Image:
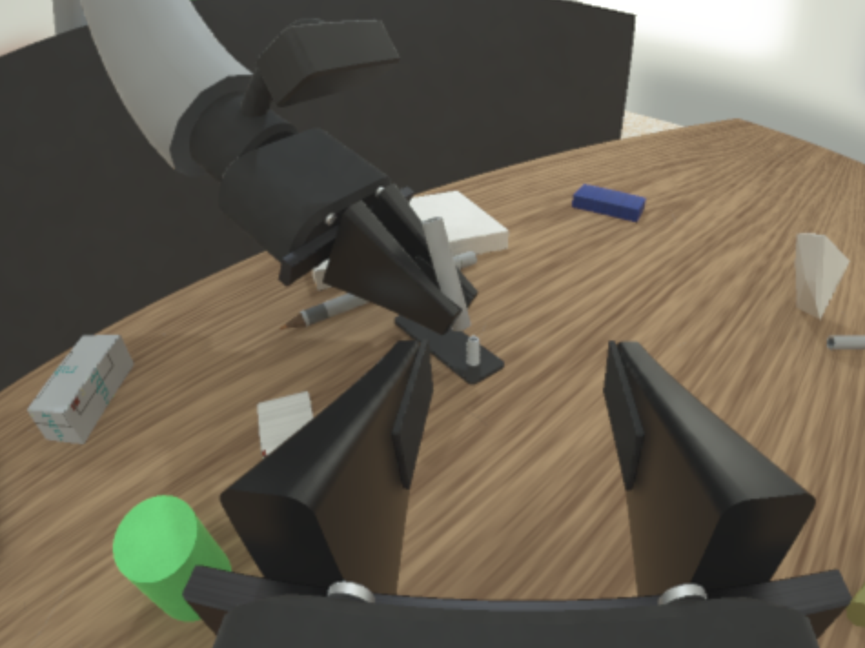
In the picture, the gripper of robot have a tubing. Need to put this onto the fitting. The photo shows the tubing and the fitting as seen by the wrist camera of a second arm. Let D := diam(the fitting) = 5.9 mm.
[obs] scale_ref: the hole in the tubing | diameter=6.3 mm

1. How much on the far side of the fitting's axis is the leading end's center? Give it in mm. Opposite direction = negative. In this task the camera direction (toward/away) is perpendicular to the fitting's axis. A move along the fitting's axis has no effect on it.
-1.0
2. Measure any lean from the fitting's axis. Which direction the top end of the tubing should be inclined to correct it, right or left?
It should be inclined to the right.
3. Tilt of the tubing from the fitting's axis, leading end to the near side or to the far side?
near side
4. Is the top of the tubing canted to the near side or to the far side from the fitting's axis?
far side
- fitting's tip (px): (473, 339)
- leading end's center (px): (461, 326)
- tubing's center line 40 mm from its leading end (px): (437, 240)
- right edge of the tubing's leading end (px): (471, 324)
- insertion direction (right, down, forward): [-0.06, 0.78, 0.62]
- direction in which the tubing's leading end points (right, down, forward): [0.19, 0.85, 0.50]
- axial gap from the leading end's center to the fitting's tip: 7.5 mm
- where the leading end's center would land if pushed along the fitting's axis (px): (461, 340)
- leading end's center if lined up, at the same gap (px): (473, 325)
